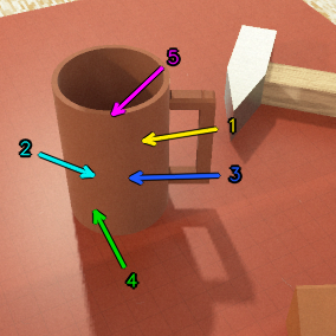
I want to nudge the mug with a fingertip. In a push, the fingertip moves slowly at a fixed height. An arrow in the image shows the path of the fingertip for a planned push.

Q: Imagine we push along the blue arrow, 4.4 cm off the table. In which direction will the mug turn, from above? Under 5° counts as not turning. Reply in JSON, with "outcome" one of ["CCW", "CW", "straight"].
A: {"outcome": "CW"}
